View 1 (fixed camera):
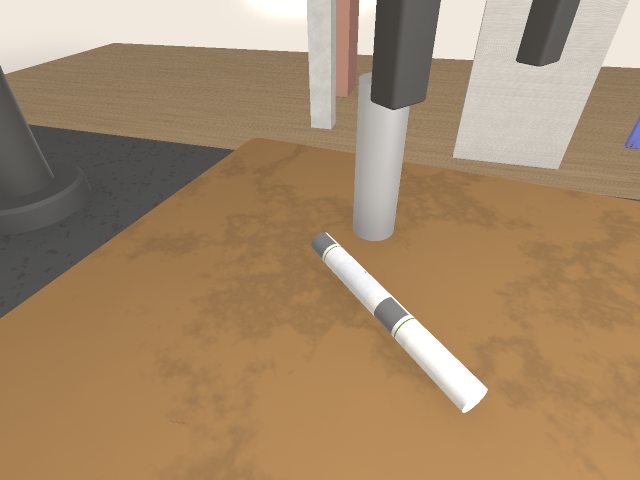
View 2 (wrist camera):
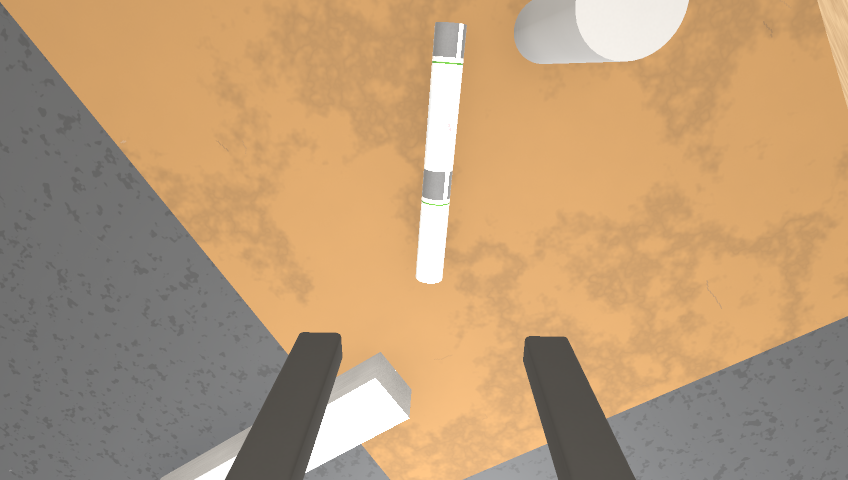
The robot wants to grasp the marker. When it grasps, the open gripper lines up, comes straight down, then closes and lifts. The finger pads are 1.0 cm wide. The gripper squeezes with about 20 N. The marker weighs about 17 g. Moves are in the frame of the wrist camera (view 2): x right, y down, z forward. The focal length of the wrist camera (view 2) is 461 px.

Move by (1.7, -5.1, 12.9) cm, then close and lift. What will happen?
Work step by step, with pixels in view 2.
Open fingertips: (410, 208) and (505, 209)
Their height above the table: 0.3 cm
Way in: clear.
The fingers overlap it by 1.3 cm from their tips.
Width at the pads: 1.6 cm
Once gripped, the pads press on it head-on.
Weight: about 17 g
Center of mass: (438, 163), 2.9 cm horizontally from the middle of where it's gripped
The pads can hold that.
Answer: It's held firmly, and lifts cleanly.

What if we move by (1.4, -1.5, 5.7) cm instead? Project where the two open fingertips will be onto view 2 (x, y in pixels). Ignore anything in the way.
(398, 279) and (527, 281)

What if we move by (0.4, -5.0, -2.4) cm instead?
(341, 169) and (560, 171)

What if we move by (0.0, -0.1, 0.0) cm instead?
(342, 344) and (523, 347)

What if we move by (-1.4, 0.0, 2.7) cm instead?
(316, 328) and (468, 331)
